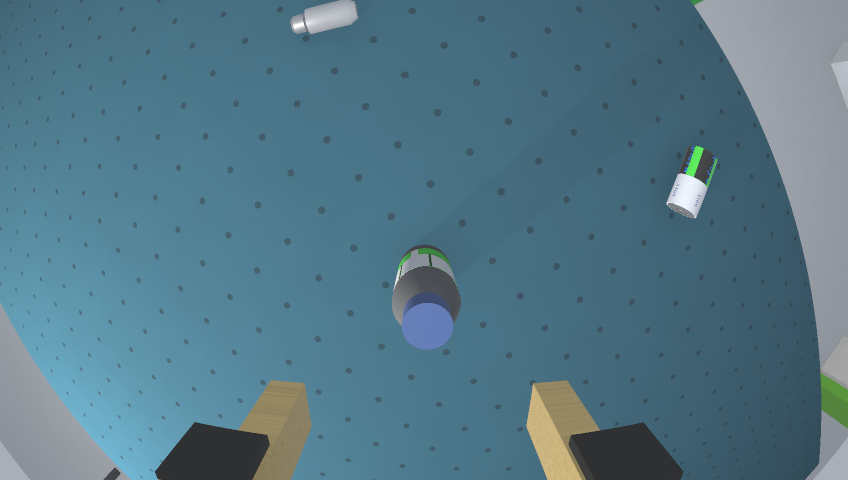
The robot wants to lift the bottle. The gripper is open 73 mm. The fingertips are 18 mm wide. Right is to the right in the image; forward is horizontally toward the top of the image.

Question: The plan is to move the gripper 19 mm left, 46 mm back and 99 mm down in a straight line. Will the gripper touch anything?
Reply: No
